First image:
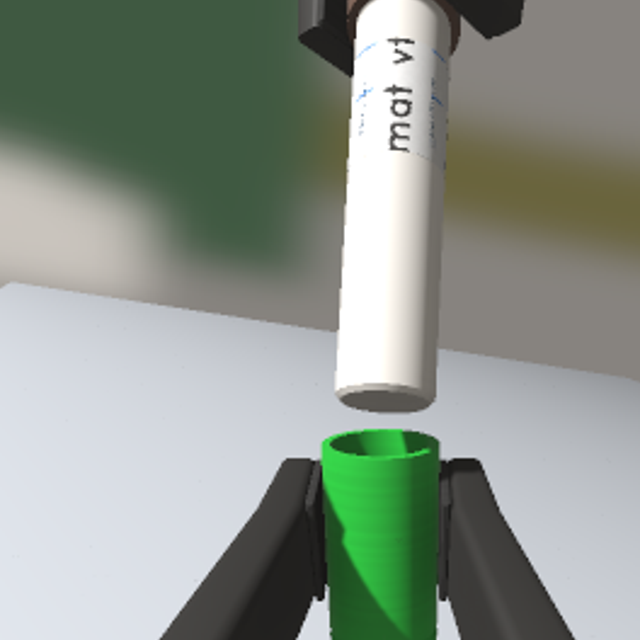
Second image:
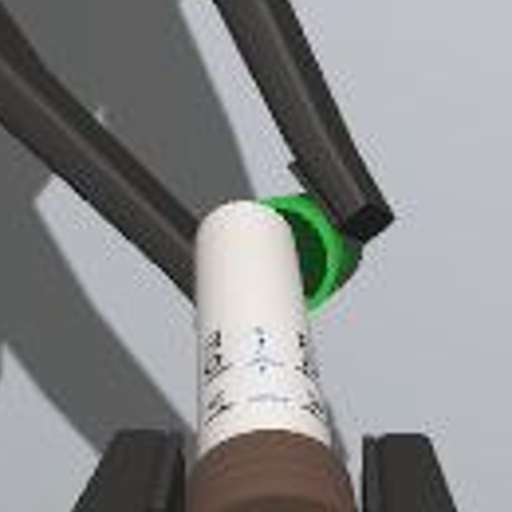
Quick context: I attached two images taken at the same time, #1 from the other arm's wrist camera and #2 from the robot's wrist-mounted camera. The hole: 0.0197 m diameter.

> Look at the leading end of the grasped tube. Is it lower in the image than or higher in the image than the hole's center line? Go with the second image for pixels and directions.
Higher
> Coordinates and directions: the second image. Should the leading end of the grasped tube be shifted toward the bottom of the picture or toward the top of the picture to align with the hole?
Down
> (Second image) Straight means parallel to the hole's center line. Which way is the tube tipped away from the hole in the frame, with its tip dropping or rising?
rising
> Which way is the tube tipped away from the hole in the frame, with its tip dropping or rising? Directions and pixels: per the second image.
rising
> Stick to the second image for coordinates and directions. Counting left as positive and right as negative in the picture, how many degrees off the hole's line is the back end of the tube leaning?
-14°
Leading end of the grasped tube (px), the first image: (385, 402)
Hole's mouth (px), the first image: (380, 442)
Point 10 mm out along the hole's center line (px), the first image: (379, 391)
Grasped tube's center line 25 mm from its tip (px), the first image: (391, 272)
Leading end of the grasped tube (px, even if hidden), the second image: (245, 246)
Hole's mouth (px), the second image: (277, 260)
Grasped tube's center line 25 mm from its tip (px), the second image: (251, 313)
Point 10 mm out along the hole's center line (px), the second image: (266, 265)
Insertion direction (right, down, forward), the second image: [0.13, -0.32, 0.94]
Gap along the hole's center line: 9 mm
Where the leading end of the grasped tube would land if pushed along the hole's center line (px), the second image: (255, 243)
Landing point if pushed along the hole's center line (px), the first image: (385, 449)
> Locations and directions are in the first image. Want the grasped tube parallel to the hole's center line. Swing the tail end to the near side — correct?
Yes
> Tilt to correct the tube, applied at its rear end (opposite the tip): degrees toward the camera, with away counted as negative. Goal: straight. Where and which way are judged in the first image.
25°
